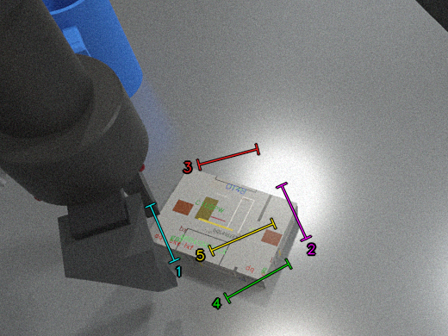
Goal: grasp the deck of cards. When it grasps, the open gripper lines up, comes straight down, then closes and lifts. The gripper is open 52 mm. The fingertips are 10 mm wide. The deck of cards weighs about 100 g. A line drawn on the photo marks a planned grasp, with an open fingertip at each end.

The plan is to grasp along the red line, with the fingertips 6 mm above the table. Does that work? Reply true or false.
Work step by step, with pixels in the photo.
Open fingertips: [198, 164] and [257, 149]
Way in: clear.
Between the pads: nothing. They close 11 mm to the side of it.
Answer: false
